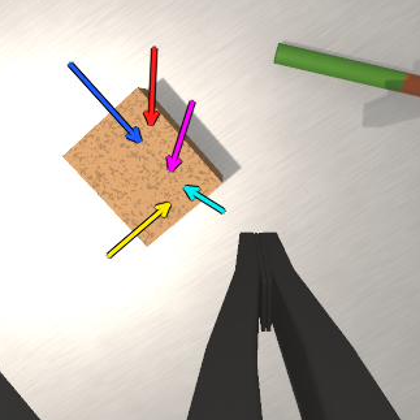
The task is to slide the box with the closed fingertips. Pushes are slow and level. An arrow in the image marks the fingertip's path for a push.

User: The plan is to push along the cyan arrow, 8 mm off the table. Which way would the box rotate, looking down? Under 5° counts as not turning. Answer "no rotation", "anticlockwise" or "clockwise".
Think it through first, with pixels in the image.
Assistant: The push goes from (222, 210) to (186, 188).
In the image, it goes mostly left.
The center of mass is at (146, 166).
The push's line passes through the center of mass.
Pushing left, through the center of mass, slides it with almost no turn.
Answer: no rotation
